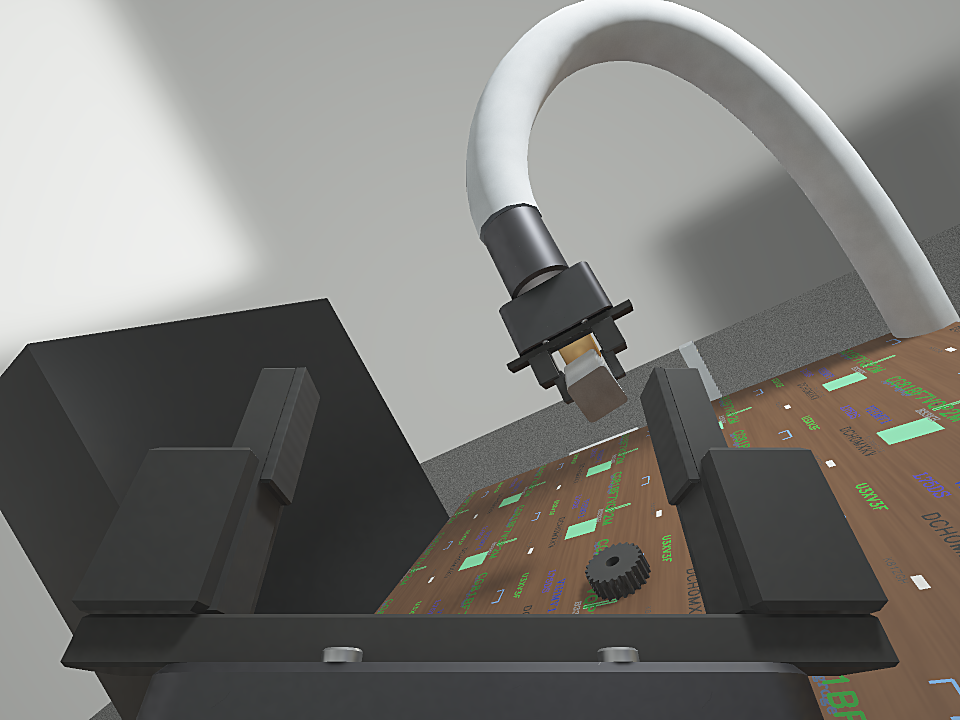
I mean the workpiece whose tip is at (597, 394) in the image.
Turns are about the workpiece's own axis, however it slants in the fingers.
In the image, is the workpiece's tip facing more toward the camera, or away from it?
Toward

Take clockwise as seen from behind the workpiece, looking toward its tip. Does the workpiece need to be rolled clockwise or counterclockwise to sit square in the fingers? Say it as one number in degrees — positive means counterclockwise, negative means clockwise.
7
